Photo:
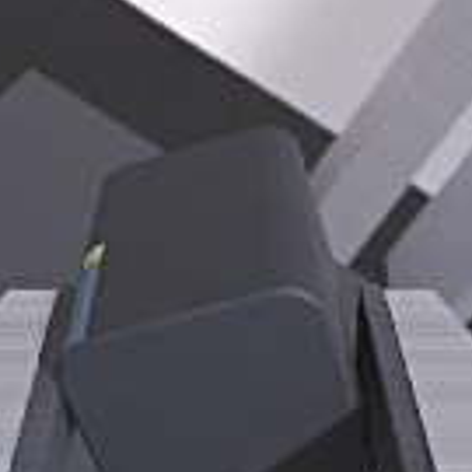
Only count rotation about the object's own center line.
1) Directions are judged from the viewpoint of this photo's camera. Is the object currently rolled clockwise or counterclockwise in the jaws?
Counterclockwise
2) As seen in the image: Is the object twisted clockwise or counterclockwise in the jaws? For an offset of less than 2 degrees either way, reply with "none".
Counterclockwise
